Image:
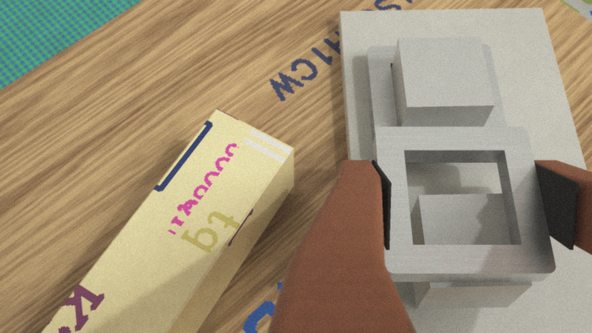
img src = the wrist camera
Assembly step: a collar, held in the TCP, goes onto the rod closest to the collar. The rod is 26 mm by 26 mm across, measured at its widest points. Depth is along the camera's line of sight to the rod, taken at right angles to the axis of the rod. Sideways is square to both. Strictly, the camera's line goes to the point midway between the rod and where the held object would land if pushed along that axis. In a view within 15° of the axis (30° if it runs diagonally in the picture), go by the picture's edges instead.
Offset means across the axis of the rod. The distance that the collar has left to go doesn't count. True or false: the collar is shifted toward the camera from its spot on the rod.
False
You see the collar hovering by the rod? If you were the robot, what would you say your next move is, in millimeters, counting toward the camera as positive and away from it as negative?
+5.2 mm
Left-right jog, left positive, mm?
-8.5 mm
